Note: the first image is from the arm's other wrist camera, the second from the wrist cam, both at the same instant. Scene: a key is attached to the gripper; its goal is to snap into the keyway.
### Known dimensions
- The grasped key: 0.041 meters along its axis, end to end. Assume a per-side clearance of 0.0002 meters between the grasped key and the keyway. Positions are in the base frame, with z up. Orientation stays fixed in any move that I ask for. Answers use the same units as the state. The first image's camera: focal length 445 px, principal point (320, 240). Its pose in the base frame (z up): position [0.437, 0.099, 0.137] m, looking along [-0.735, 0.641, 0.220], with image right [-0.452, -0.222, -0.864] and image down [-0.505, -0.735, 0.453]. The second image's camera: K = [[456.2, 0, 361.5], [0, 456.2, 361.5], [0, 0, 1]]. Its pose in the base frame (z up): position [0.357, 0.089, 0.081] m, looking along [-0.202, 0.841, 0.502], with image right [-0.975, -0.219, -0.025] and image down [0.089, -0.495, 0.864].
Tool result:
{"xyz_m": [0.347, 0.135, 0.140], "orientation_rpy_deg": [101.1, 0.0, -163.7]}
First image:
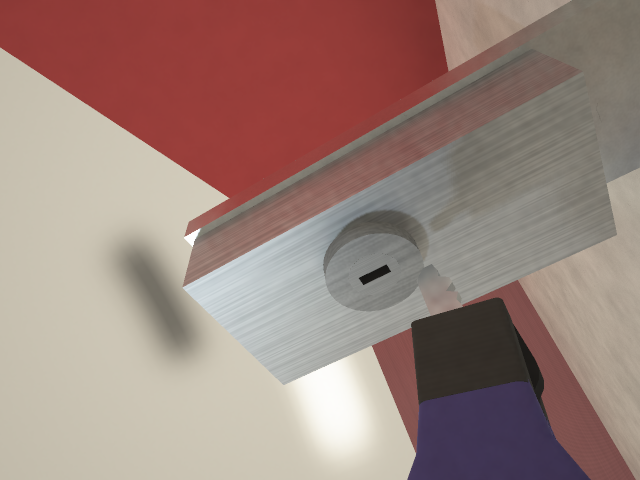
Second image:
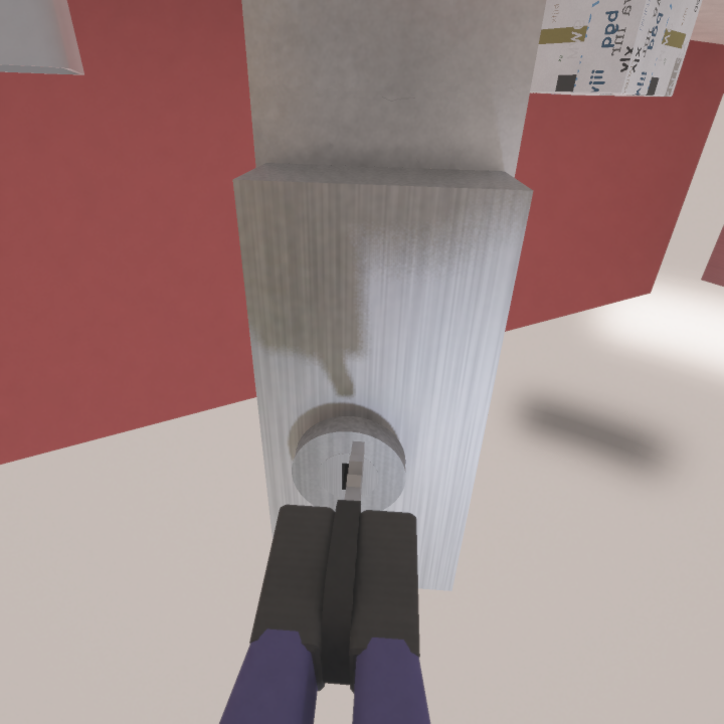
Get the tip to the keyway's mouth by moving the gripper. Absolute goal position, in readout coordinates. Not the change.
[0.348, 0.140, 0.153]

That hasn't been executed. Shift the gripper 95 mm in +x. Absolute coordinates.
[0.442, 0.135, 0.140]
